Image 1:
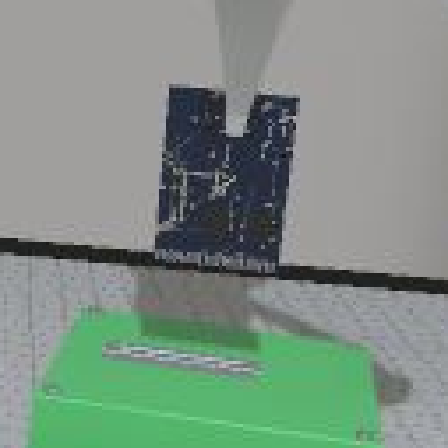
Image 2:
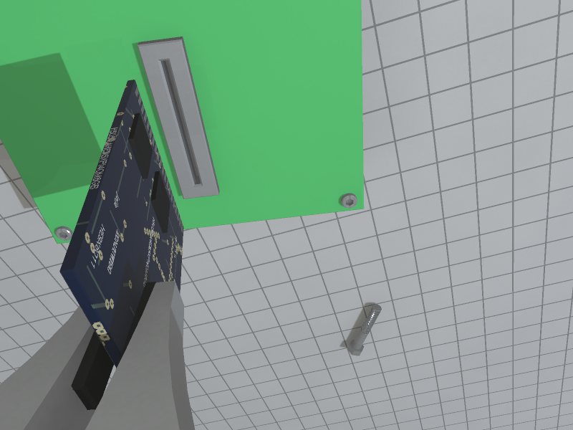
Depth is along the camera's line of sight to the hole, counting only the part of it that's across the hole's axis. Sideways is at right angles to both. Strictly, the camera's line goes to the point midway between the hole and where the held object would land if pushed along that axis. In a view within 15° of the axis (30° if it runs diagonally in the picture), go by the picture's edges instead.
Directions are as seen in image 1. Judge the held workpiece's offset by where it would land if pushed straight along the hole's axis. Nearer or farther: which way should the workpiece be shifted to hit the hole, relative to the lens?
Farther

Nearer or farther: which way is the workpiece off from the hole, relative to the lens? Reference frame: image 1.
Nearer

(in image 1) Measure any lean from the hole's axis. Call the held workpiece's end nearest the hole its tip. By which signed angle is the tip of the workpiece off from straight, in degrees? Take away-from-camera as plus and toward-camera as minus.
+6°

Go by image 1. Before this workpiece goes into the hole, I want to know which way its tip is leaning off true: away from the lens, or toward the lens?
Away from the lens

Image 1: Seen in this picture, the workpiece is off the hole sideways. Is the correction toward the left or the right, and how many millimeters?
Toward the left, 7.0 mm
